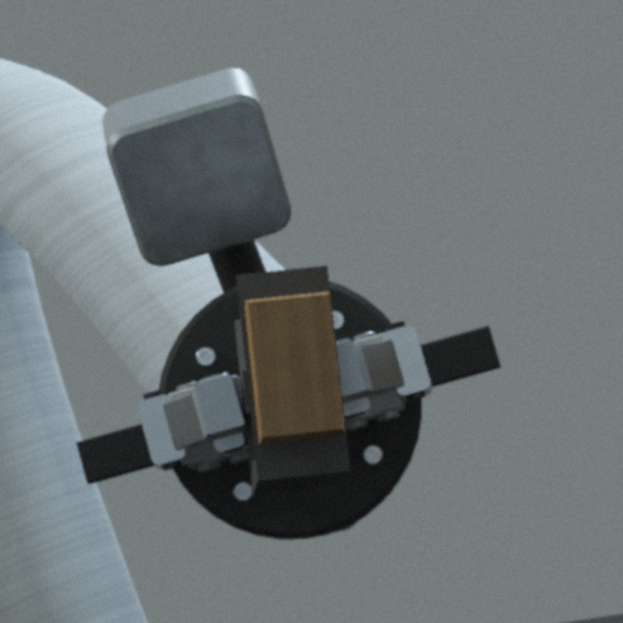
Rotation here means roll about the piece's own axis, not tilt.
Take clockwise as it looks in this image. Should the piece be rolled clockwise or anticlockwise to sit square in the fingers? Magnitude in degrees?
9° anticlockwise

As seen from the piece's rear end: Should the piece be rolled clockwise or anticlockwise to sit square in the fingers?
Clockwise

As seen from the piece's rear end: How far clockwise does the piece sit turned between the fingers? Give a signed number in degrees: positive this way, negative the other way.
-9

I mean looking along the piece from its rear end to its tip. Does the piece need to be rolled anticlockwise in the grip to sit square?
No
